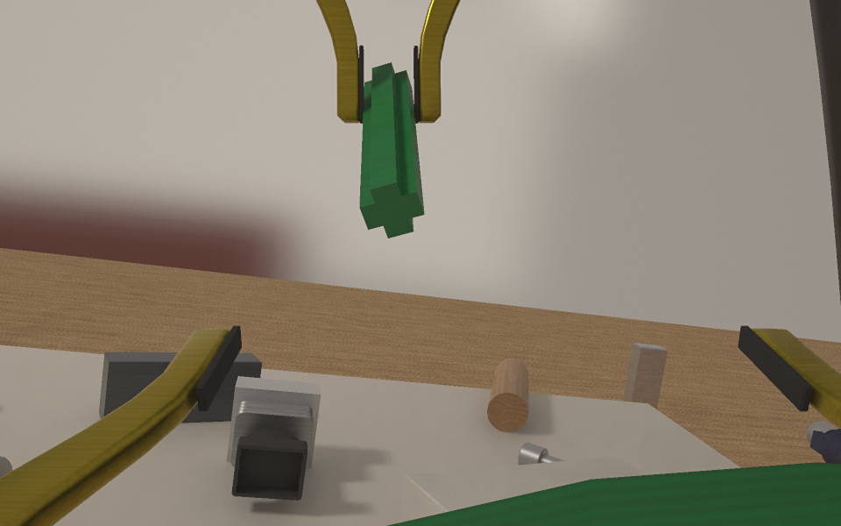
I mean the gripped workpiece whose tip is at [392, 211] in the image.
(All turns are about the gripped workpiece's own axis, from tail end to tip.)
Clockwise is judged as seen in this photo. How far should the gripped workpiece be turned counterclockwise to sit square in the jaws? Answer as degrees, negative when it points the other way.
-17
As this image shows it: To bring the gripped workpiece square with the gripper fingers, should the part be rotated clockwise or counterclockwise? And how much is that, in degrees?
Clockwise, 17 degrees
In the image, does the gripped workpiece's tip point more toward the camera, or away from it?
Toward
